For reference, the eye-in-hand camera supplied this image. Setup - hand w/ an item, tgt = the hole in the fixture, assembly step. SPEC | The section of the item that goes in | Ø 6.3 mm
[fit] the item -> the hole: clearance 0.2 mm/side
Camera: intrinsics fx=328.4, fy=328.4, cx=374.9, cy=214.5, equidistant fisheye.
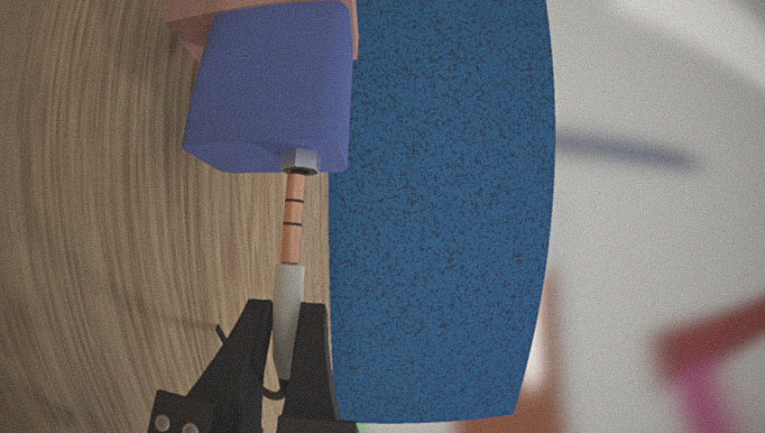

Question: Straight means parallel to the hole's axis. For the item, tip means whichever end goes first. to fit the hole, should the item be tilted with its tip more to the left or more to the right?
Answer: left
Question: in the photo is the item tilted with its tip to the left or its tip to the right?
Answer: right
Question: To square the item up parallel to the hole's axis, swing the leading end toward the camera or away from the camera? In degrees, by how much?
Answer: 0°
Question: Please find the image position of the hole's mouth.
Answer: (300, 171)
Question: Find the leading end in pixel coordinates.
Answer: (297, 173)
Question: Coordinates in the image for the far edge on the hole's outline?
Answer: (299, 174)
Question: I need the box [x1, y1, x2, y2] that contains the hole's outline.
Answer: [290, 168, 310, 174]
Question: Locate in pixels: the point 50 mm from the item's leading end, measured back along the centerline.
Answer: (287, 325)
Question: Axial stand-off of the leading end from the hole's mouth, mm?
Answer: 1 mm
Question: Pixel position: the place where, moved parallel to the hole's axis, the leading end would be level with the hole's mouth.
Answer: (297, 170)
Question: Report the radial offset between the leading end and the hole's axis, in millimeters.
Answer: 1 mm
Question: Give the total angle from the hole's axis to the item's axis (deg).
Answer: 2°
